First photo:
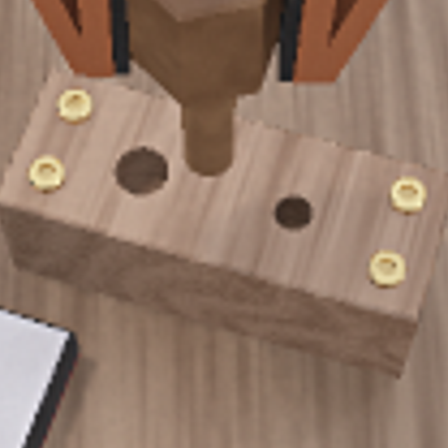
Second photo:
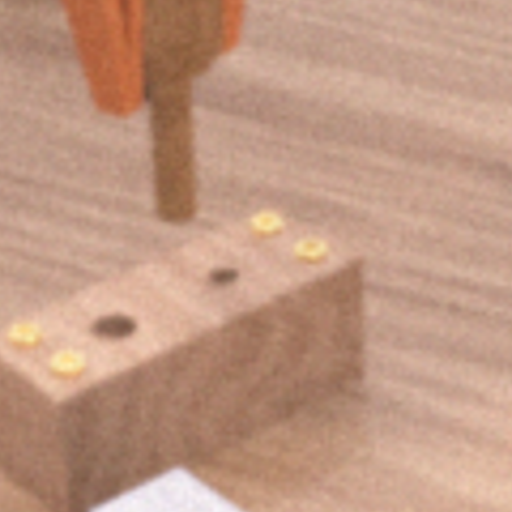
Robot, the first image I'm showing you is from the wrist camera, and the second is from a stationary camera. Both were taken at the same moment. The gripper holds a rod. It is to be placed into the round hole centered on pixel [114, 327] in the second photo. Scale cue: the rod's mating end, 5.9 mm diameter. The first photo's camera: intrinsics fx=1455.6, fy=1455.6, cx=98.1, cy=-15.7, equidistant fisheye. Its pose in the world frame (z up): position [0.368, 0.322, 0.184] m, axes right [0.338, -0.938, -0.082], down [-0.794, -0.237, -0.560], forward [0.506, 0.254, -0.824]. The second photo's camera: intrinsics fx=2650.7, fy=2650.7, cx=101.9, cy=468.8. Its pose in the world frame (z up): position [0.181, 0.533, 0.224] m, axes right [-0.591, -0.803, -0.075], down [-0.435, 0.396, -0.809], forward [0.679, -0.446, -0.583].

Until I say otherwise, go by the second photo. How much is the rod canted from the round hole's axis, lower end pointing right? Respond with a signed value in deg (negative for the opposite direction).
-1
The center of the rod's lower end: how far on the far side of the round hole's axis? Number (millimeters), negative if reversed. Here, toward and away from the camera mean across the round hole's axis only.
3.3
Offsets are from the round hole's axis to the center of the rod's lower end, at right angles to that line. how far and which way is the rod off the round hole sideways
9.9 mm right
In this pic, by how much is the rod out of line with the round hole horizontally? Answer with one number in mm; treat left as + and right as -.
-9.9 mm
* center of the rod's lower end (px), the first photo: [209, 153]
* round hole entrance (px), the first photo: [141, 171]
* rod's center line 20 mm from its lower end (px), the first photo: [207, 64]
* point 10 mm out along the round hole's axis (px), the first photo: [137, 133]
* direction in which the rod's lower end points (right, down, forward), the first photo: [0.08, 0.55, 0.83]
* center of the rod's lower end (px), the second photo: [176, 212]
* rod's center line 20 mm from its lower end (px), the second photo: [169, 83]
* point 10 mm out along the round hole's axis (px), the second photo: [109, 266]
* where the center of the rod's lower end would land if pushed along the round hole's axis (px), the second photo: [183, 308]
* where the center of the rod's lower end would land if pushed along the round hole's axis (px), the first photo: [211, 213]
